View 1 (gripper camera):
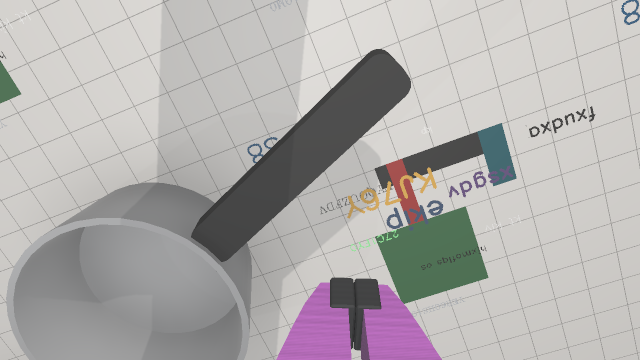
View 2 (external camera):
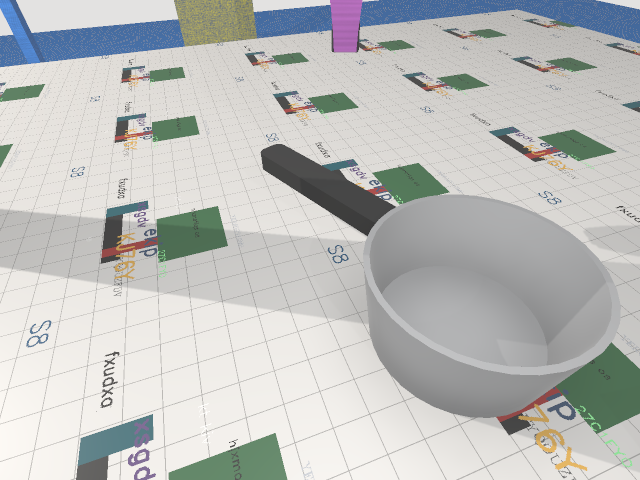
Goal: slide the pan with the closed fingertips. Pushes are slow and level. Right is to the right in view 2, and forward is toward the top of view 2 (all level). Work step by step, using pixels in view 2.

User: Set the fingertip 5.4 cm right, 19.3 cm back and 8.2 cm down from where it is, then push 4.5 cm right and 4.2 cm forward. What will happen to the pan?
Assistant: Center of mass: [451, 297]
Path: [508, 436] to [574, 337]
Looking along the push, its line passes 5.9 cm right of the center of mass.
Pushing on the right turns it counterclockwise.
Answer: It slides, and turns counterclockwise by about 30° (seen from above).
